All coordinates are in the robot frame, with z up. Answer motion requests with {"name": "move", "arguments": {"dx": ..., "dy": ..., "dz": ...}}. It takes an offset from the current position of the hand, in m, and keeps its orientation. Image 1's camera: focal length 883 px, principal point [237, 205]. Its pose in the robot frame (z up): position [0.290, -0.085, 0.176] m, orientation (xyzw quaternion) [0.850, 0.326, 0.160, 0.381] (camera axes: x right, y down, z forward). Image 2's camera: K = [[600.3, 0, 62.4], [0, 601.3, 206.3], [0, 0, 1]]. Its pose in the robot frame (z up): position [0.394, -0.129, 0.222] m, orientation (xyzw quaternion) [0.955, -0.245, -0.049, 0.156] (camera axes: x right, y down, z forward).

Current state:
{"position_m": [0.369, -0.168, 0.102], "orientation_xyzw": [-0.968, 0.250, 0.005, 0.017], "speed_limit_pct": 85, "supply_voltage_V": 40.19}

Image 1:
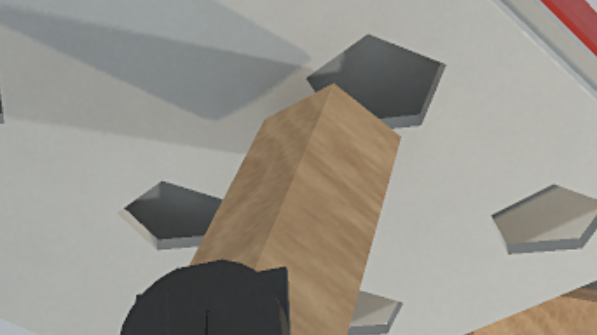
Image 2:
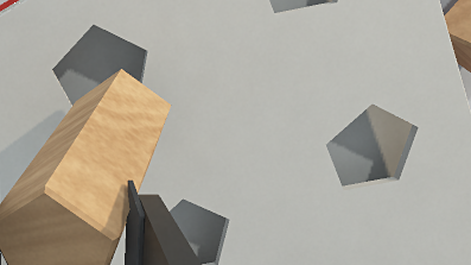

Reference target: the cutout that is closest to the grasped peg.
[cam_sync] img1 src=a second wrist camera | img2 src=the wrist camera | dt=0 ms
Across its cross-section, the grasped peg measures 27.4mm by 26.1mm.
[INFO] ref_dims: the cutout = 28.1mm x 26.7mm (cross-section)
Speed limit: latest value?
85%
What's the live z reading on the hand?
0.102
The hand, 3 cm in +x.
{"name": "move", "arguments": {"dx": 0.030, "dy": 0.000, "dz": 0.000}}
